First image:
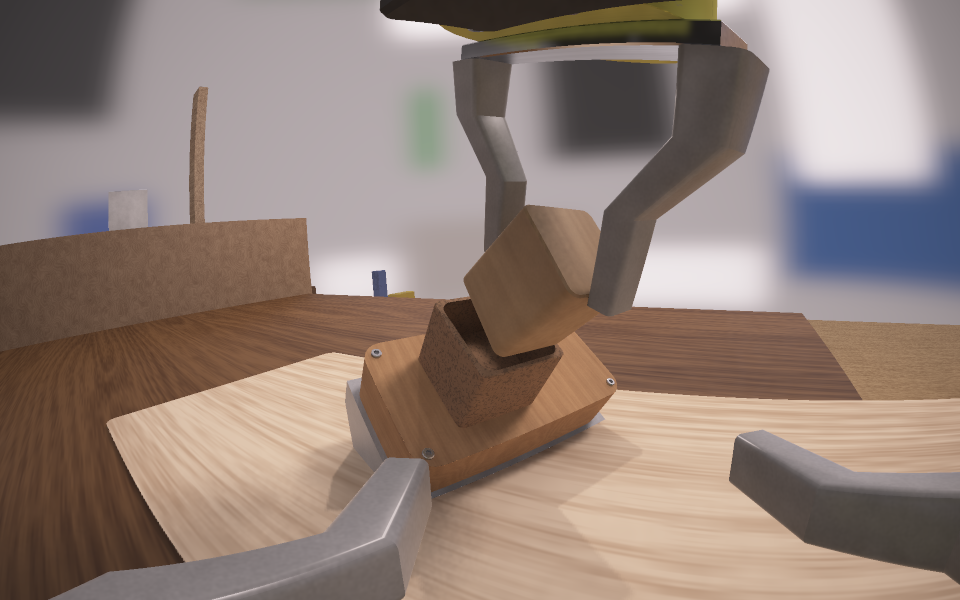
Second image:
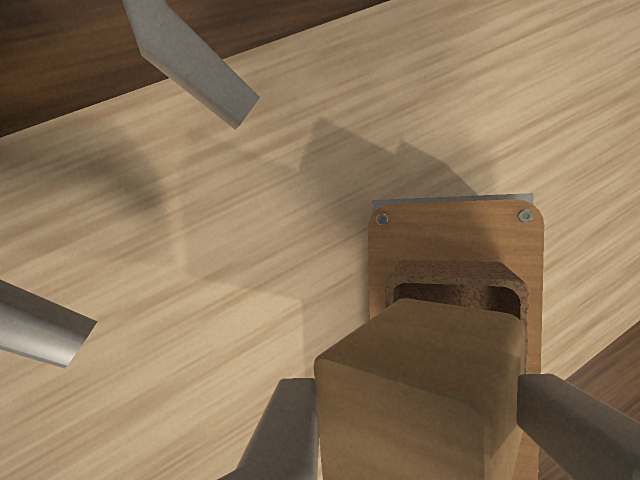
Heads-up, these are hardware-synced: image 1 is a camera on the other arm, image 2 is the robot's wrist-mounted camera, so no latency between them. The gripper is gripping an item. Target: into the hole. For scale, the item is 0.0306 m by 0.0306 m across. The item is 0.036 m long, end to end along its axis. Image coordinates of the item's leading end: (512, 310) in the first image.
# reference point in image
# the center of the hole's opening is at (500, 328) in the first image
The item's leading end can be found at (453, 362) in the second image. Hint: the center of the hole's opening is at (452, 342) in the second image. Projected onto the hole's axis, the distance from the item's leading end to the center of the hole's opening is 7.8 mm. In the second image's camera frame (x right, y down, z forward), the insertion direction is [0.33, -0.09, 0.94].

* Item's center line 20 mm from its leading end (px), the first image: (548, 278)
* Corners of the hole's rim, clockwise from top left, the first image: (439, 303), (510, 292), (560, 351), (486, 373)
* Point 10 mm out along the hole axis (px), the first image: (510, 306)
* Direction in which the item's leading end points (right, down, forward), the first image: [-0.50, 0.51, 0.70]
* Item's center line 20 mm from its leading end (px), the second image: (424, 406)
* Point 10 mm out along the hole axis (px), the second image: (453, 358)
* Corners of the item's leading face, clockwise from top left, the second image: (396, 298), (522, 317), (520, 438), (400, 397)
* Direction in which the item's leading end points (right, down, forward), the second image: [0.61, -0.16, 0.78]
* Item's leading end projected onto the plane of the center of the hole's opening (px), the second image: (452, 350)
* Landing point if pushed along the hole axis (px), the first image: (504, 327)

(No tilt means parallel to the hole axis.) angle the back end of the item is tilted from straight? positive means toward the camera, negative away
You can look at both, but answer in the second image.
-2°

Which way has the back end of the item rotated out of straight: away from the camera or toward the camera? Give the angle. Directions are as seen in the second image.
Away from the camera, 2°

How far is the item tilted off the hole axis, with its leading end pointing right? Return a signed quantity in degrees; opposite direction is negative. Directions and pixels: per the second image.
19

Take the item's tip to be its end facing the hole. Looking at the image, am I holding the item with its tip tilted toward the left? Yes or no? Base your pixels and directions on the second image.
No

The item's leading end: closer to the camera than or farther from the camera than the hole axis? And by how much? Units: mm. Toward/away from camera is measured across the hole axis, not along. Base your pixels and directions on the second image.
2.0 mm farther

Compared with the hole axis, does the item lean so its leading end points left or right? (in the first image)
Left

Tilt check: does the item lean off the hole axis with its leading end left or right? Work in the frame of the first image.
Left
